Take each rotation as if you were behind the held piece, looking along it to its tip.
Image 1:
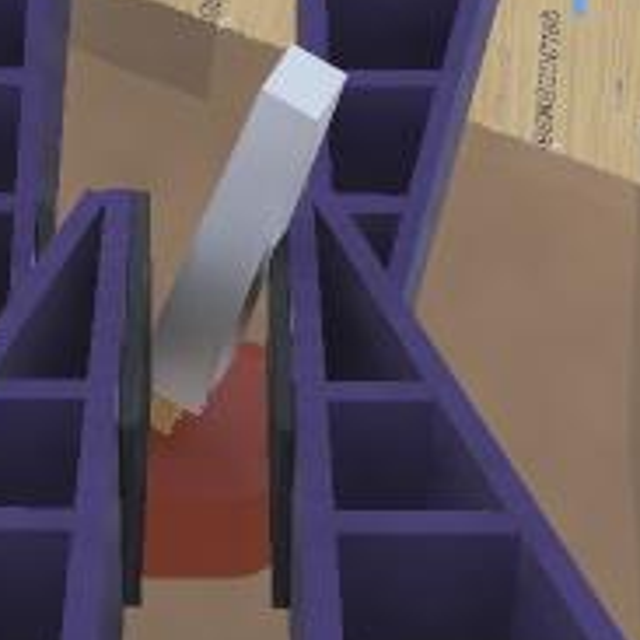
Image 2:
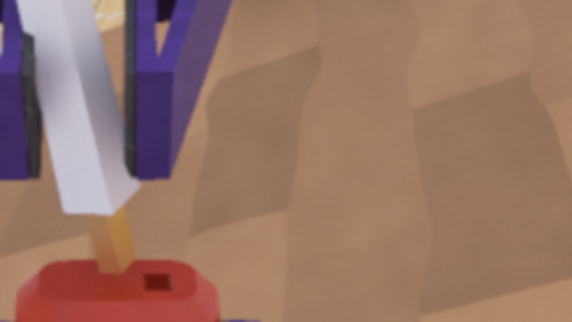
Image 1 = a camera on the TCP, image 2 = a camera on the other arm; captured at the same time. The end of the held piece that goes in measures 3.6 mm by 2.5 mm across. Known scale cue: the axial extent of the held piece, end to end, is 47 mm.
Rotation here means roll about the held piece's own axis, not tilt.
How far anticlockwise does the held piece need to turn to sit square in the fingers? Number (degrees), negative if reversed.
28.3
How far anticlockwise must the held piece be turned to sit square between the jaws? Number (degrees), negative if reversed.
28.3
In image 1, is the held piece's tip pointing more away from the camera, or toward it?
Away
